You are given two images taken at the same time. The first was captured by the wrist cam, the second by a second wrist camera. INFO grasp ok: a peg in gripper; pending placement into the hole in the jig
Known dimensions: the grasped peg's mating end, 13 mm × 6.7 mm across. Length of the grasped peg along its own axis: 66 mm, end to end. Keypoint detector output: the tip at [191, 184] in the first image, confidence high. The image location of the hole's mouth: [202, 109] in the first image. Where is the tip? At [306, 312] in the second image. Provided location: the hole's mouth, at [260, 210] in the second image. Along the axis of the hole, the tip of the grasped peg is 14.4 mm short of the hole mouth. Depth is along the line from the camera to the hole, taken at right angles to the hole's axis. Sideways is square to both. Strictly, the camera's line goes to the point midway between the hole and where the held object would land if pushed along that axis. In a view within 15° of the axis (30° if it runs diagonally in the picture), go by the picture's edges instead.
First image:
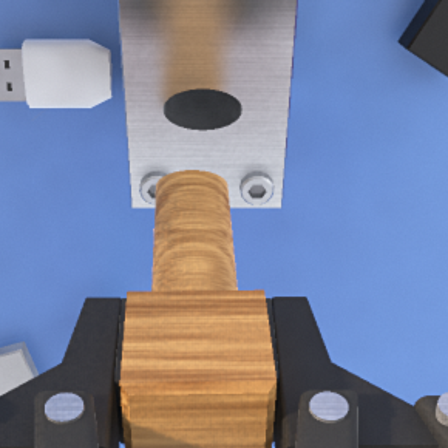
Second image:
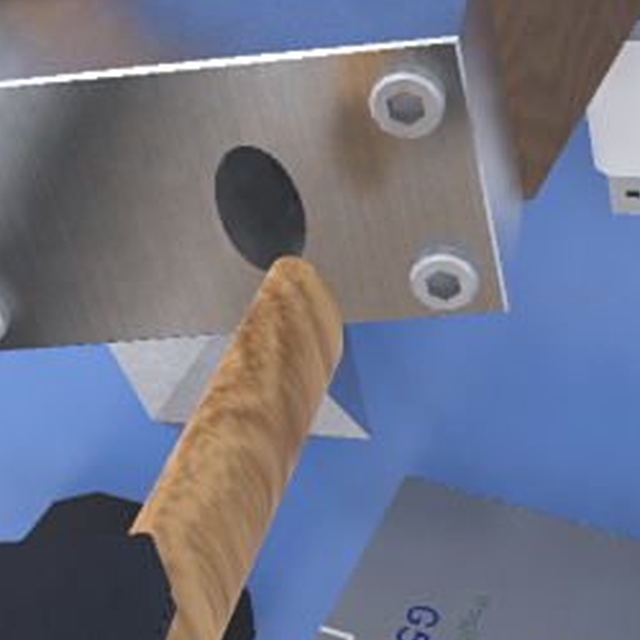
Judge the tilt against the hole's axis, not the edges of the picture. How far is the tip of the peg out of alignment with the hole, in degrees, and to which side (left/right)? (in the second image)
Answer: 5 degrees, right
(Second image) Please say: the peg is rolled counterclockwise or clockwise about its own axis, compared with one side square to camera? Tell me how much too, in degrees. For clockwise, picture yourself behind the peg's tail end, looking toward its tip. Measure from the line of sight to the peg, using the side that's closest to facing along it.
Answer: Counterclockwise, 32°
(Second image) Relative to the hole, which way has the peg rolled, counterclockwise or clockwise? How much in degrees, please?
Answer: 0°
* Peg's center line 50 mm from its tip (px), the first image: [196, 359]
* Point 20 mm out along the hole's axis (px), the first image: [203, 168]
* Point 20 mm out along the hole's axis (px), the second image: [209, 339]
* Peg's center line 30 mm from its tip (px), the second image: [186, 564]
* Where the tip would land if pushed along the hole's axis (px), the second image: [335, 222]
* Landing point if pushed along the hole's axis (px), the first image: [192, 143]
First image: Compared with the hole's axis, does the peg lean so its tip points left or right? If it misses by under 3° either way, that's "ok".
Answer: ok
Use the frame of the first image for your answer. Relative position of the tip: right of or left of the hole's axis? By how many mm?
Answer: Left, 2.0 mm
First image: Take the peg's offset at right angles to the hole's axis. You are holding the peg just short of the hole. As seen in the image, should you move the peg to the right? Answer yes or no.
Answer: Yes
